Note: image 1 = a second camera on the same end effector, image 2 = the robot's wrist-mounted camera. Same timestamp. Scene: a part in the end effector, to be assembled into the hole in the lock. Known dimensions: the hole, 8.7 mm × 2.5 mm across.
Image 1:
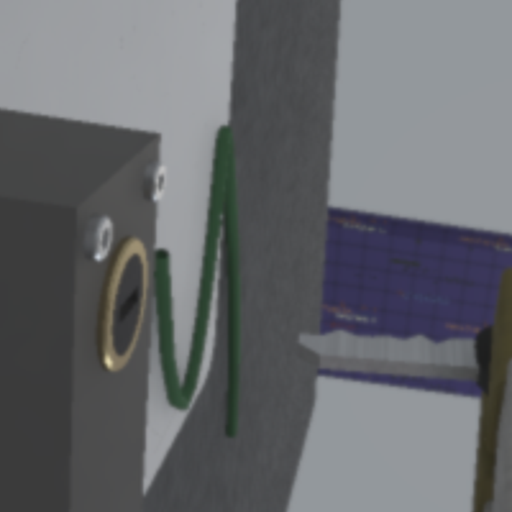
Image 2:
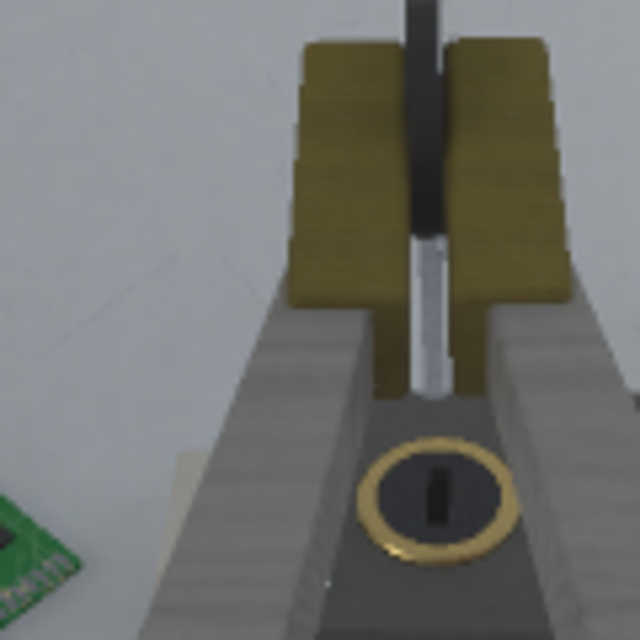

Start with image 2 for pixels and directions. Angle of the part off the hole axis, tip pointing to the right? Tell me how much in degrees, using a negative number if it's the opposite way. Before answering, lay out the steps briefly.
Tip at (435, 390)
30 mm back along its center line: (427, 153)
If it were straight, that would be at (431, 173)
The difference has a component of 4.4 px to the left
At about 10.83 px/mm, that's 4.4 / 10.83 = 0.4 mm
Its rear end leans asin(0.4 / 30) = 1° that way, so its tip points to the right
=> 1
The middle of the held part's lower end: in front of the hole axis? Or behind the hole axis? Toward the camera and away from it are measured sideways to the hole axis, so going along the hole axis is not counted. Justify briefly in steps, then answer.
Image 2: tip at (435, 390), hole at (438, 496)
Image 1: tip at (298, 345), hole at (128, 304)
Let g be the gap along the axis, d the offset away from image 2's camera, and s the offset to the right in image 2
s ≈ -0.2 mm
In image 2 it looks 11.0 mm out along the axis: 0.62 g + 0.78 d = 11.0
In image 1 it looks 22.1 mm out along the axis: 0.97 g + 0.22 d + 0.11 s = 22.1
Solving: g = 23.9 mm, d = -4.9 mm
=> in front
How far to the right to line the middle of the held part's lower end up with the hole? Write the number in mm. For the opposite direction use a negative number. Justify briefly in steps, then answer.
Tip at (435, 390), hole at (438, 496)
Gap along the axis ≈ 24.0 mm
Pushed straight in, it lands at (436, 531)
Its miss has a component of 2.0 px to the left
Scale that way ≈ 8.94 px/mm
Offset = 2.0 / 8.94 = 0.2 mm
=> 0.2
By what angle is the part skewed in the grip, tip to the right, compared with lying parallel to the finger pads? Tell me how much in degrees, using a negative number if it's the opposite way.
1
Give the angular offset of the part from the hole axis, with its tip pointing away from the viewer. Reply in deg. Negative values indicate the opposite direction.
-6
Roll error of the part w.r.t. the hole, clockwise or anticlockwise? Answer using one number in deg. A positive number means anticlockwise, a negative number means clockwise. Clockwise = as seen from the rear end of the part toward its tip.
3
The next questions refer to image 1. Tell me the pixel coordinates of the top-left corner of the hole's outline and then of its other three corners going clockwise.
(138, 284), (137, 301), (118, 325), (118, 308)
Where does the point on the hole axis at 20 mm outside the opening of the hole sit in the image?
(275, 325)
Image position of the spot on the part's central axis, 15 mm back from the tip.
(410, 354)
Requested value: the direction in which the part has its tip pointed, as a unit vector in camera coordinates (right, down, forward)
[-0.98, -0.09, -0.18]
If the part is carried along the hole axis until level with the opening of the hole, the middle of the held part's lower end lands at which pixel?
(116, 319)
